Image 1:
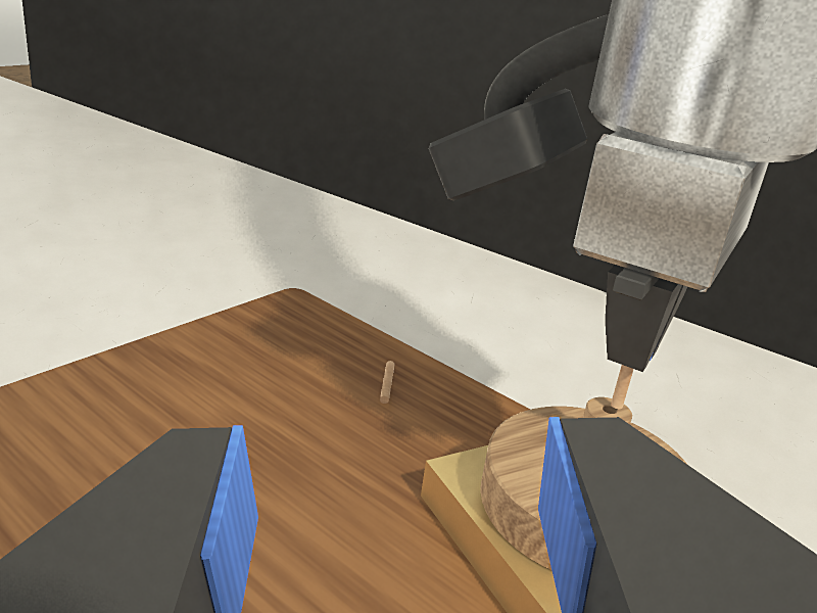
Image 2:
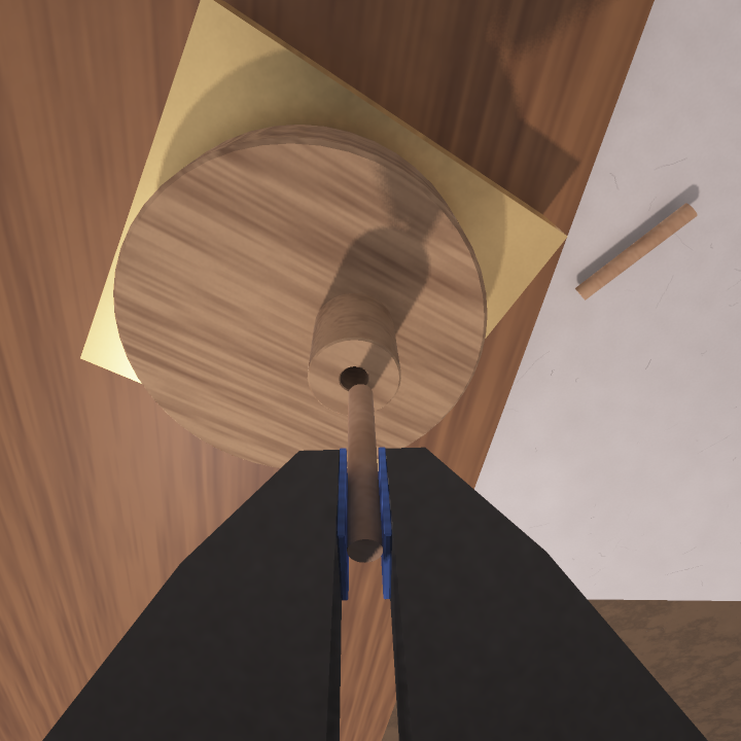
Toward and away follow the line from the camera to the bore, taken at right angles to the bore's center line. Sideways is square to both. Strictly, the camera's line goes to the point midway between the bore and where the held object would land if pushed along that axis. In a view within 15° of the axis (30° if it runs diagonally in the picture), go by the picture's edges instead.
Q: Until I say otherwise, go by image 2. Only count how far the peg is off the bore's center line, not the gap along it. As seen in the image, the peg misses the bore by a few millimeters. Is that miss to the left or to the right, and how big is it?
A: To the right, 1 mm
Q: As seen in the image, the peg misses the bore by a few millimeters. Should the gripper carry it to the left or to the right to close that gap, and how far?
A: To the left, 1 mm
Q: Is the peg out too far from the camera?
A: Yes
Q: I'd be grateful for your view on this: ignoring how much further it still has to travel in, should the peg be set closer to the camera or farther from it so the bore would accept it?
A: closer
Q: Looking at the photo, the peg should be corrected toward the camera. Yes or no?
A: Yes
